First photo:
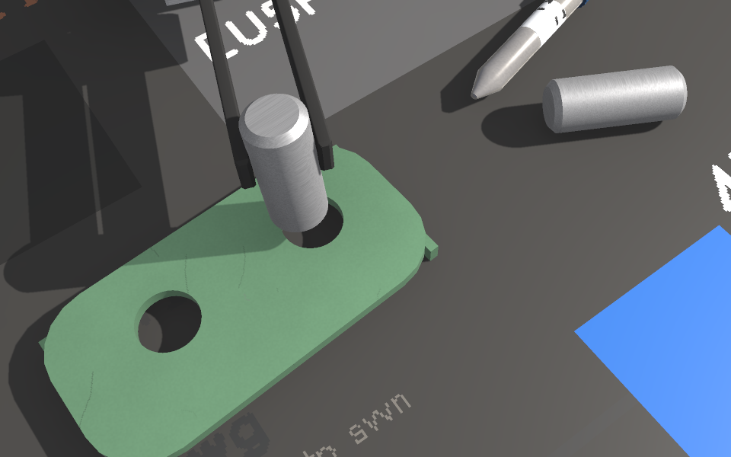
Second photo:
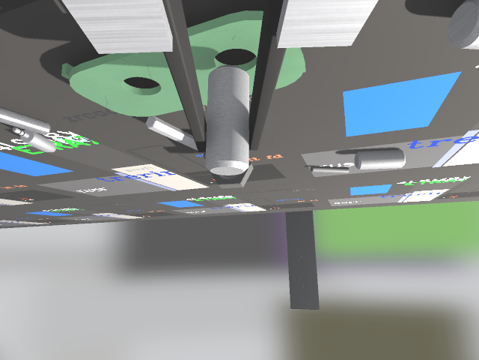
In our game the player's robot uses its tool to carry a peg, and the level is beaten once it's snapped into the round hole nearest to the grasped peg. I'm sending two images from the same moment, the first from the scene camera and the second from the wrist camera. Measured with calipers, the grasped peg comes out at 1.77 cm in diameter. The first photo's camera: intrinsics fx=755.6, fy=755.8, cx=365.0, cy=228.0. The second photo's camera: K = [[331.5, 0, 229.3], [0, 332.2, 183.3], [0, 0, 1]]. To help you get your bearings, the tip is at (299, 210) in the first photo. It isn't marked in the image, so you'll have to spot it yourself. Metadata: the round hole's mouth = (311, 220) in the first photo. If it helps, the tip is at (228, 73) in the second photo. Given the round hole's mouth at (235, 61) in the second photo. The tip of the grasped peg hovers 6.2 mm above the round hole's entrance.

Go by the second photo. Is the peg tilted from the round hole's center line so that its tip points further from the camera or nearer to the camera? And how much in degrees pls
1.5° further

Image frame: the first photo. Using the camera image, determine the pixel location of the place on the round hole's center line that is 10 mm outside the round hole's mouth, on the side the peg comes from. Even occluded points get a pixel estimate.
(308, 202)

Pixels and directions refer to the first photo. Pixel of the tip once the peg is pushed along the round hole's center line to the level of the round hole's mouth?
(301, 221)

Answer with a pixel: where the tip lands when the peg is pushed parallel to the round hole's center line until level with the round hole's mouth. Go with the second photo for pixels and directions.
(228, 60)

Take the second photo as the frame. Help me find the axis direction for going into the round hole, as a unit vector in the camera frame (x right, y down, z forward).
[-0.02, -0.98, 0.19]

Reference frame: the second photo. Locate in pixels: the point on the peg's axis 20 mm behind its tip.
(228, 117)

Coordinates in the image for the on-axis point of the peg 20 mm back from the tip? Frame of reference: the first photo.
(288, 170)

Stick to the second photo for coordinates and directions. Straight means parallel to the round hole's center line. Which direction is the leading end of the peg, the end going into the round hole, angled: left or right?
right

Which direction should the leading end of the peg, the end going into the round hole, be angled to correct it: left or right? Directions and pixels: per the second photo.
left

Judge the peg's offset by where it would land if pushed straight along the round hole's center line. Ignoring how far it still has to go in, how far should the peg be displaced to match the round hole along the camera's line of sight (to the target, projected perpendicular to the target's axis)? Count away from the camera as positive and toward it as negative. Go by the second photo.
+1 mm

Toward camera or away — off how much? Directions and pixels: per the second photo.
1 mm toward the camera.

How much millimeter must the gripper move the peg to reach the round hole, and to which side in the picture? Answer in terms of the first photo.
3 mm to the right

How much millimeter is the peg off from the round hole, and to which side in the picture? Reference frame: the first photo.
3 mm to the left
